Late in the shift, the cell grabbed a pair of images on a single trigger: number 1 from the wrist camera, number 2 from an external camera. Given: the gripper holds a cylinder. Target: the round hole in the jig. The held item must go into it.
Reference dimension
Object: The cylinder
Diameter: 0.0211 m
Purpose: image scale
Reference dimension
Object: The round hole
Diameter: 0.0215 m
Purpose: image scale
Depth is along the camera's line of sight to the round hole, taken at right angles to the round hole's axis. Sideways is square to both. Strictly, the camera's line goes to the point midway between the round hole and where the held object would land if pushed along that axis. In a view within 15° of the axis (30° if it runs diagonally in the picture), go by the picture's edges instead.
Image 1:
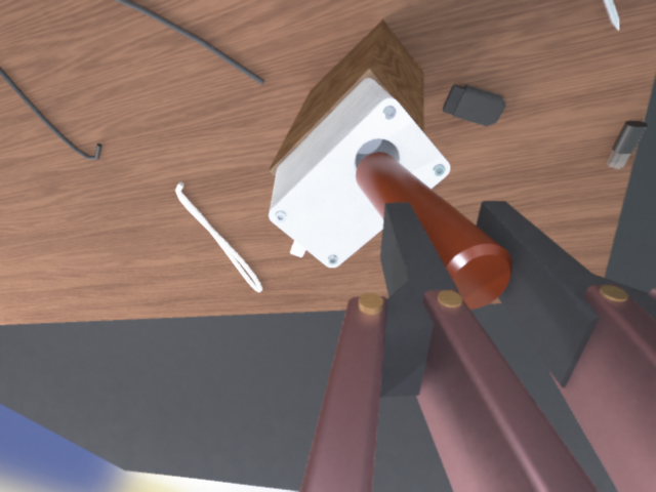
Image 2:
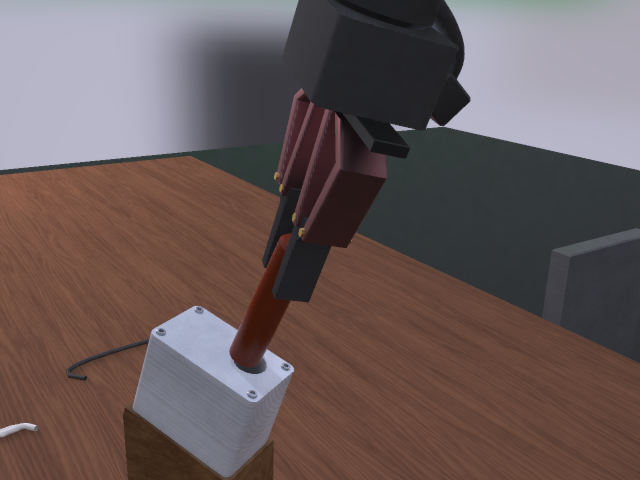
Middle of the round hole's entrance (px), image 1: (377, 161)
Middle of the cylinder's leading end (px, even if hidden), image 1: (375, 172)
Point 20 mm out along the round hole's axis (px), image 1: (385, 176)
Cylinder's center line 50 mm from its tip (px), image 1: (415, 214)
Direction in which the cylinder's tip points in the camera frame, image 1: [-0.20, -0.47, 0.86]
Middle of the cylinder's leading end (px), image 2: (244, 356)
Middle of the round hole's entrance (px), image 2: (250, 361)
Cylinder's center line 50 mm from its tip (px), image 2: (271, 299)
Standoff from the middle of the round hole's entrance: 2.8 mm
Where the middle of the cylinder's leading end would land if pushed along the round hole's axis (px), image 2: (243, 359)
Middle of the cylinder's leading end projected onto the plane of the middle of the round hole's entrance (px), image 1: (374, 170)
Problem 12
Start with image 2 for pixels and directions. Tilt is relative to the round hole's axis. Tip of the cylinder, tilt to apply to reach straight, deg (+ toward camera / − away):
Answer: 6°
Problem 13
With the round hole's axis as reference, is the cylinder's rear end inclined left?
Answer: No
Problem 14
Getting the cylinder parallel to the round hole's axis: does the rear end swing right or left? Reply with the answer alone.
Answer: Left
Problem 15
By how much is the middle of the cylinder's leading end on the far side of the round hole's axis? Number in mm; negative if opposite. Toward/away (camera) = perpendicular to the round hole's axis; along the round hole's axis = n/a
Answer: -0.7
